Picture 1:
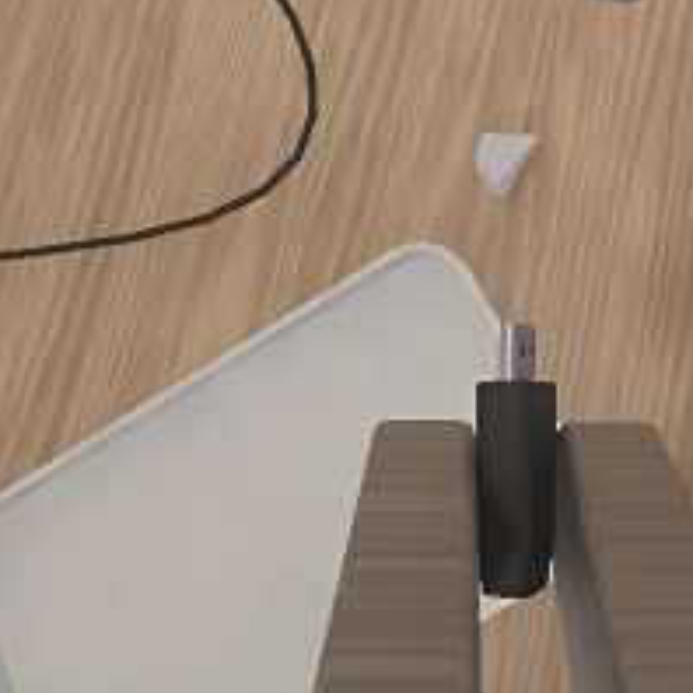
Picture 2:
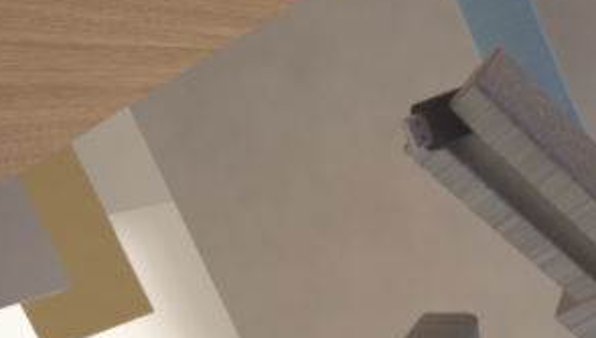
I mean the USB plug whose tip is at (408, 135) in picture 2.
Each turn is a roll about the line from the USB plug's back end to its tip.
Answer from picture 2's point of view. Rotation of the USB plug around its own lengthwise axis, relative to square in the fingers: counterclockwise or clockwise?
clockwise

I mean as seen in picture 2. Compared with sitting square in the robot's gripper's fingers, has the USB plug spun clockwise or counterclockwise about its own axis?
clockwise
